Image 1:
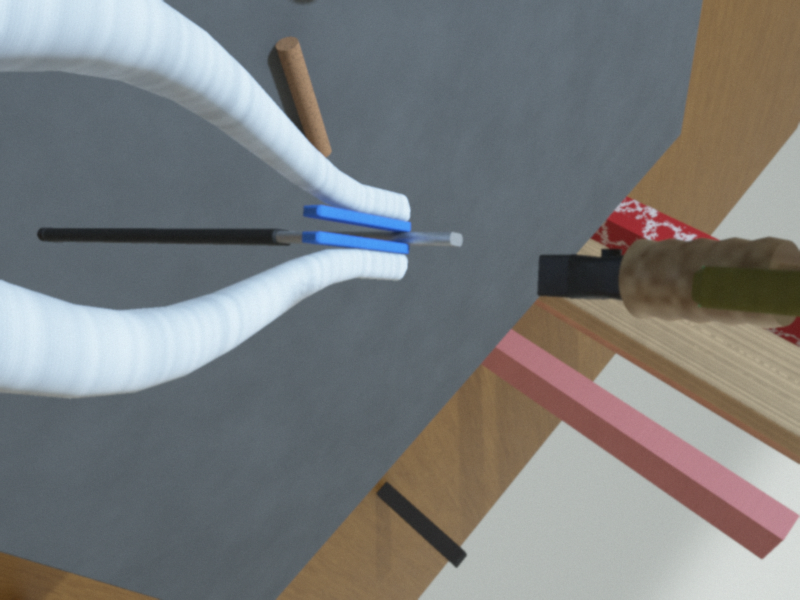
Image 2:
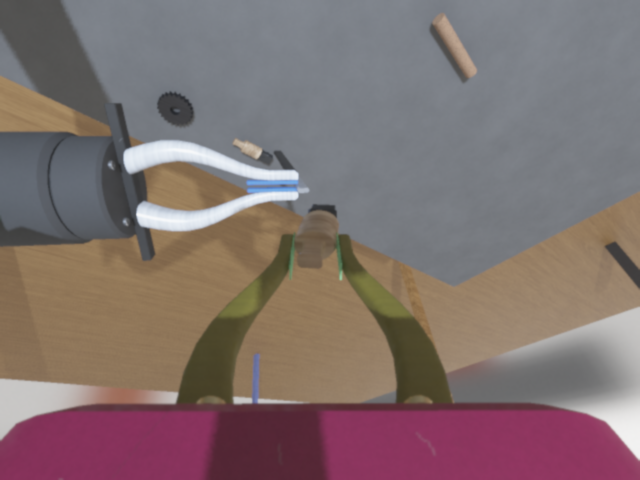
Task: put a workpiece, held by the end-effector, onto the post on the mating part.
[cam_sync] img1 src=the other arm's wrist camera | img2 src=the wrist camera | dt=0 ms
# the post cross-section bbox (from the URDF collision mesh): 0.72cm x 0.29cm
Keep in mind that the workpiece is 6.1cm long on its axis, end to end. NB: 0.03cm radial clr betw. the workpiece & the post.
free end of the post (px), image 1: x=456, y=239
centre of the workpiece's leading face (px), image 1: x=554, y=276
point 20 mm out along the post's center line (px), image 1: x=543, y=240
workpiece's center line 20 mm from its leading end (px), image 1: x=640, y=278
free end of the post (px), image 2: x=303, y=190
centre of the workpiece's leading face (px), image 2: x=323, y=211
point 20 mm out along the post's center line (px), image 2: x=310, y=200
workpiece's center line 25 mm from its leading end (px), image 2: x=319, y=228
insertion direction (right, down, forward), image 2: [-0.23, -0.41, 0.88]
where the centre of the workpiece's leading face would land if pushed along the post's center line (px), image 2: x=316, y=201
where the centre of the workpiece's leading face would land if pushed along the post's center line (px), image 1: x=468, y=273

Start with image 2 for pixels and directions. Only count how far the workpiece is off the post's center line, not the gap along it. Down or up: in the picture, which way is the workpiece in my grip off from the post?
down

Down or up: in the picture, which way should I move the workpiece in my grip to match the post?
up

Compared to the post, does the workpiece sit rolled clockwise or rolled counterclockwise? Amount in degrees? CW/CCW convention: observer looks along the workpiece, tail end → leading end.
1° counterclockwise

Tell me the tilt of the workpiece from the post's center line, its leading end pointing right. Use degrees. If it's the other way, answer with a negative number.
19

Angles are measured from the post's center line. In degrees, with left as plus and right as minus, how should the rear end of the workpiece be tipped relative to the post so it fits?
-19°
